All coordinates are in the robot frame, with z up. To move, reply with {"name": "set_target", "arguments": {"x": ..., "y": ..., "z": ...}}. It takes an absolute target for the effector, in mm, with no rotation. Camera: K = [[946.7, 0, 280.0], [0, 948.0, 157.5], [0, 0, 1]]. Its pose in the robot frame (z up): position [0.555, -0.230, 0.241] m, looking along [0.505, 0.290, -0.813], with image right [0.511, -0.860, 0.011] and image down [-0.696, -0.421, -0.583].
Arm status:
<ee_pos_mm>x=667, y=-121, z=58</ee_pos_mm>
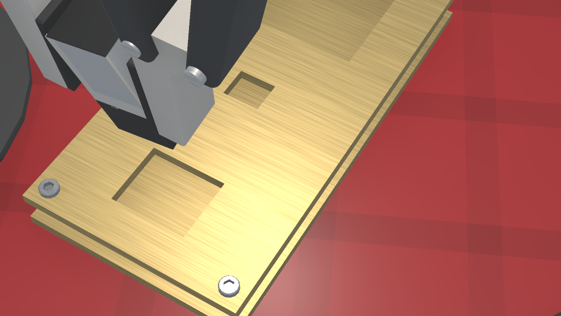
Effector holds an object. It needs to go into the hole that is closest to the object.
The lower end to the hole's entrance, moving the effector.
{"name": "set_target", "arguments": {"x": 664, "y": -122, "z": 27}}
